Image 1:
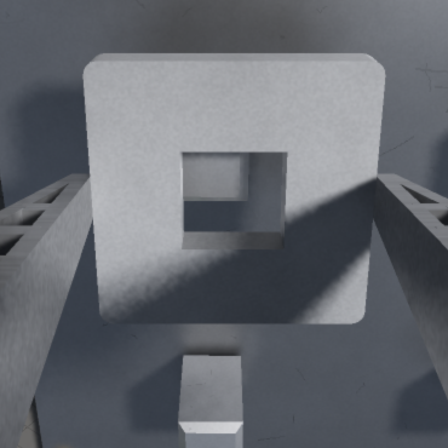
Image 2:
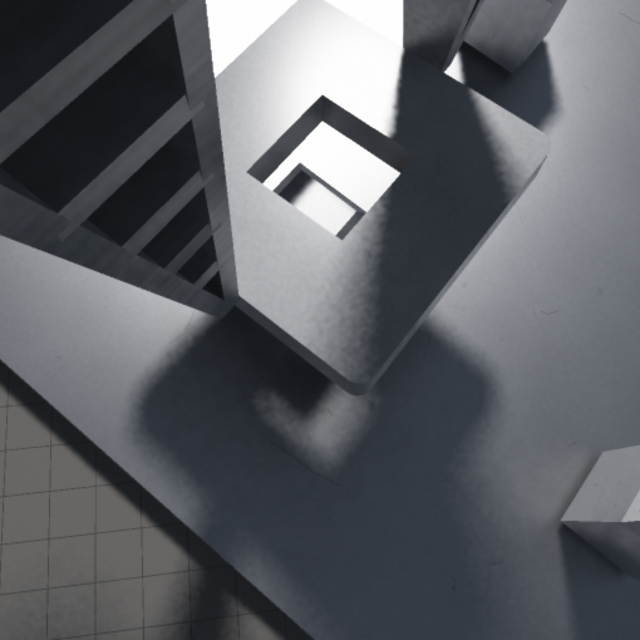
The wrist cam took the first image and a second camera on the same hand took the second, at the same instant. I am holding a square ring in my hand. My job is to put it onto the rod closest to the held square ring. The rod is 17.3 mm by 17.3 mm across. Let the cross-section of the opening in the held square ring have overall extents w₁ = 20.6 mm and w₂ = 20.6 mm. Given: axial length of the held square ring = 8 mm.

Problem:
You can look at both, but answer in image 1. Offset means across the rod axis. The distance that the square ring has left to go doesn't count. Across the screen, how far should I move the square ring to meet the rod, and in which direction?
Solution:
5.0 mm to the left
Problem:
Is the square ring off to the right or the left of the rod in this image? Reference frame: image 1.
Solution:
The right
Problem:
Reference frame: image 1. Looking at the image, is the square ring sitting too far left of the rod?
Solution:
No
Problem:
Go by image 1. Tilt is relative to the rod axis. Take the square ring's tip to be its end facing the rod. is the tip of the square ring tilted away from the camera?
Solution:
yes
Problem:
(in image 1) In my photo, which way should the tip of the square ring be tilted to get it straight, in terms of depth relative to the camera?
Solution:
Toward the camera
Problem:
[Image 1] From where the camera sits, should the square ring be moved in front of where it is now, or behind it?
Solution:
in front
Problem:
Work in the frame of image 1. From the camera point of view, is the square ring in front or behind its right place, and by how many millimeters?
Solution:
Behind, 1.4 mm
